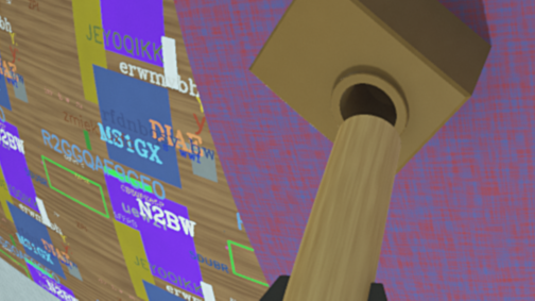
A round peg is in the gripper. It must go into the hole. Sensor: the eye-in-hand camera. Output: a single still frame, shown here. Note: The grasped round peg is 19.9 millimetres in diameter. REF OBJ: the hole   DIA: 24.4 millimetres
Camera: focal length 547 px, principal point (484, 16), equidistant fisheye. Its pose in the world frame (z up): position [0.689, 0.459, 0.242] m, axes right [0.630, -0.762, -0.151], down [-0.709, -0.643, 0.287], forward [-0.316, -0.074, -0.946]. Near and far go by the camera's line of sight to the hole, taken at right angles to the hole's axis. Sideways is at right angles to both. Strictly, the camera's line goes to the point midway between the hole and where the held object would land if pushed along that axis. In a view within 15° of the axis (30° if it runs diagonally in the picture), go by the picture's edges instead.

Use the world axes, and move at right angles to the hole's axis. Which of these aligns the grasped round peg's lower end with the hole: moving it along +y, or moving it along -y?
+y
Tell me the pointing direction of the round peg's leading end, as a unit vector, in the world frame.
[0.06, 0.23, -0.97]
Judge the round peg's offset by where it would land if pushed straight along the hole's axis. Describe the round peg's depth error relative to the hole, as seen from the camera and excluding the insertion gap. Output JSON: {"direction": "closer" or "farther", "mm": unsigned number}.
{"direction": "closer", "mm": 21}
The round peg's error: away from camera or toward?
Toward the camera.
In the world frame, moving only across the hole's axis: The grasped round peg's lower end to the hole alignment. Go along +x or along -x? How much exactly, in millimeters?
22 mm -x
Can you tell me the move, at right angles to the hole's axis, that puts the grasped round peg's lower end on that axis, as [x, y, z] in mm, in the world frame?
[-21.6, 4.7, 0.0]
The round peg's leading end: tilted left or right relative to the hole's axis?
Left
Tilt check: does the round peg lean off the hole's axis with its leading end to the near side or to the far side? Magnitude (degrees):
4° to the near side
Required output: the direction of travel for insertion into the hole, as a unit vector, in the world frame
[0.00, 0.00, -1.00]
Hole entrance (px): (367, 111)
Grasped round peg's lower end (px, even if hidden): (369, 137)
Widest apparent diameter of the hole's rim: 61 px
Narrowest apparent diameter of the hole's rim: 50 px
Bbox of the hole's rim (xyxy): [339, 83, 396, 138]
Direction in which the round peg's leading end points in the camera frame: [0.01, -0.46, 0.89]
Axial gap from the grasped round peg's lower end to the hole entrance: 43 mm
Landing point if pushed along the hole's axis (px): (407, 83)
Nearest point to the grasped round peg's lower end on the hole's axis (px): (324, 167)
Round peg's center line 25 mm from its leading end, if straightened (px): (339, 181)
